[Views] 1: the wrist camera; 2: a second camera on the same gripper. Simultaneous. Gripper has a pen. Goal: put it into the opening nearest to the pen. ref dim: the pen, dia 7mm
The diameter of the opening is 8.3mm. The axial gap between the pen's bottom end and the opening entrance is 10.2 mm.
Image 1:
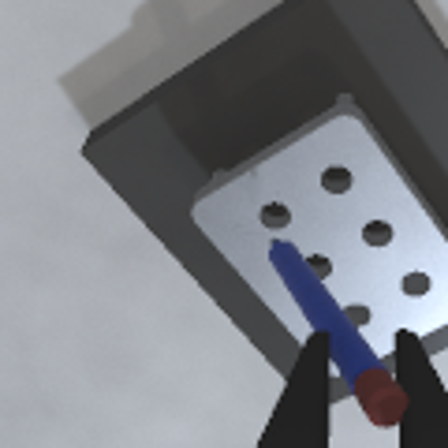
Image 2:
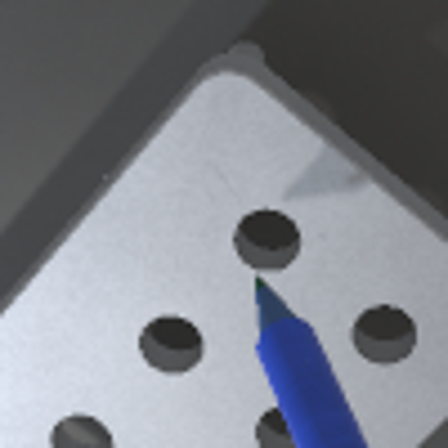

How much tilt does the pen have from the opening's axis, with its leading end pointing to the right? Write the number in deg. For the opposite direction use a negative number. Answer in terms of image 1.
-13
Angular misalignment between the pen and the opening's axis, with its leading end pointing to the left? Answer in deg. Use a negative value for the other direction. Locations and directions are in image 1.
13
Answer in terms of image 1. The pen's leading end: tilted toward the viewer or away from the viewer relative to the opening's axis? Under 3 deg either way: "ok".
Away
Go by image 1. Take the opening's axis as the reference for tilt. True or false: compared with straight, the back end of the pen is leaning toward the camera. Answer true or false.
true
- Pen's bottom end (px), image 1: (272, 238)
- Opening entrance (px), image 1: (275, 216)
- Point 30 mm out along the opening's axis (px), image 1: (266, 282)
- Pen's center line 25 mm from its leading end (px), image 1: (293, 269)
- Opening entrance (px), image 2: (267, 240)
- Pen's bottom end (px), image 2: (257, 277)
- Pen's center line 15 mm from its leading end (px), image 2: (290, 352)
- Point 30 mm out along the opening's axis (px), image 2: (246, 351)
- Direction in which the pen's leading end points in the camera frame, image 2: [-0.29, -0.65, 0.70]
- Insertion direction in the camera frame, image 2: [0.03, -0.53, 0.85]
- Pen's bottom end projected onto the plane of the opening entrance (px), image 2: (264, 242)
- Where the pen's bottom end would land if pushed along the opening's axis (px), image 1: (275, 217)
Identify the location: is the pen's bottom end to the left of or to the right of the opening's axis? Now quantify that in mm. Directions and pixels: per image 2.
0 mm
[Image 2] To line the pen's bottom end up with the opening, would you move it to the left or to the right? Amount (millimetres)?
0 mm
